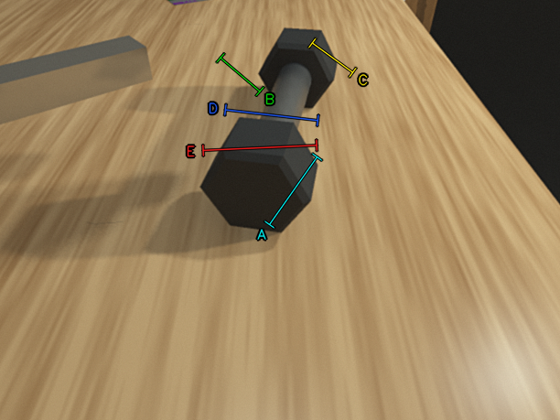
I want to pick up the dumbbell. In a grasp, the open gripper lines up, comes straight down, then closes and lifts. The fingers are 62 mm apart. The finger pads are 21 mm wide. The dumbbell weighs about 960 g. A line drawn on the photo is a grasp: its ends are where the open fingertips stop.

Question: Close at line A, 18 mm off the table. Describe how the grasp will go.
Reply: It swings in the fingers, since they grip too far from its center of mass.
